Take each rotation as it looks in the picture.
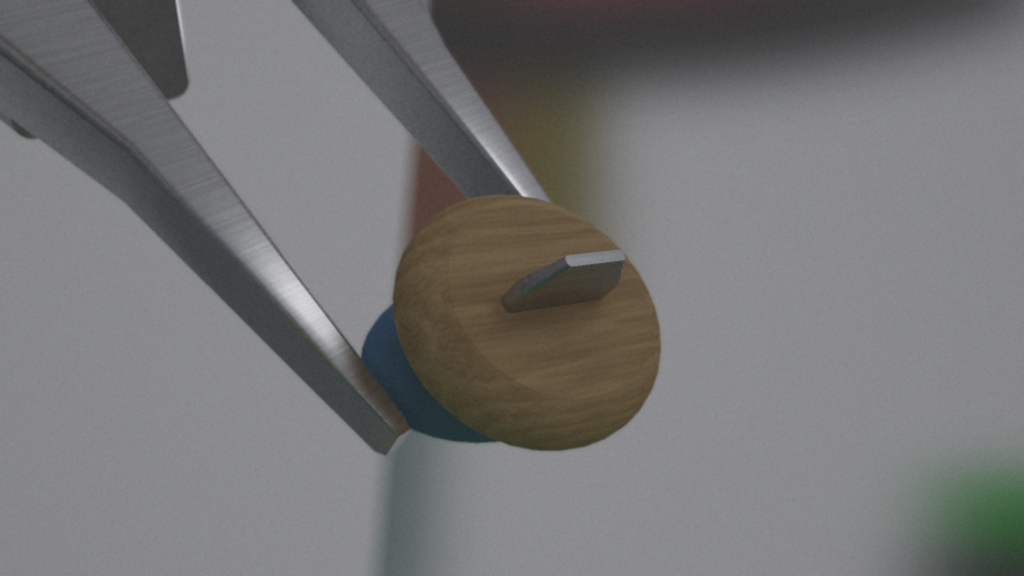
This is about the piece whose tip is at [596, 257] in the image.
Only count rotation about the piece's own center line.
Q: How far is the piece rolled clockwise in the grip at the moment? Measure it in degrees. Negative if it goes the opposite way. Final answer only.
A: 18
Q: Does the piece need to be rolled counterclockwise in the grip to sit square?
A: Yes
